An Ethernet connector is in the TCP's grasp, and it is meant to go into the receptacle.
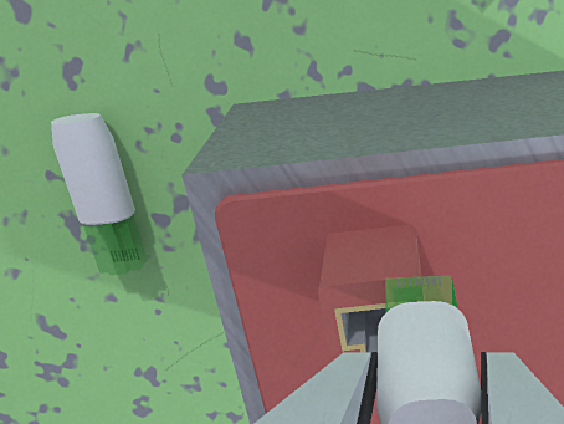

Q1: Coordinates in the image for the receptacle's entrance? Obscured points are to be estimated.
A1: (376,325)

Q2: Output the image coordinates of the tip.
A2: (419,293)

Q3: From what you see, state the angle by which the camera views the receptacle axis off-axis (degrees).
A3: 28

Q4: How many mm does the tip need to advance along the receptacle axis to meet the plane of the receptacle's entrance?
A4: 2 mm

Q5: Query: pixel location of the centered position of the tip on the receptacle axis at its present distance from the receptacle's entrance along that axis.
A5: (375,331)

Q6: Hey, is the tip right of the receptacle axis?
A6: yes

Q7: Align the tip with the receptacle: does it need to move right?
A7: no

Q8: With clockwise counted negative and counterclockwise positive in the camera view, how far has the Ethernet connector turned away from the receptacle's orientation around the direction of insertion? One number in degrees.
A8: -4°

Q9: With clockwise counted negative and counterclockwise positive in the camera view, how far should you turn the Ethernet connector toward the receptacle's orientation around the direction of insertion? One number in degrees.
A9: +4°

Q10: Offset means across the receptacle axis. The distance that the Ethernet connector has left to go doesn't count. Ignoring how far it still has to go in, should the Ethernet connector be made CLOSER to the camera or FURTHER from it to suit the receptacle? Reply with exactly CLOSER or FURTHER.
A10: FURTHER

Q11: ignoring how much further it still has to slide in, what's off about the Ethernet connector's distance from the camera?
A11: it's too close
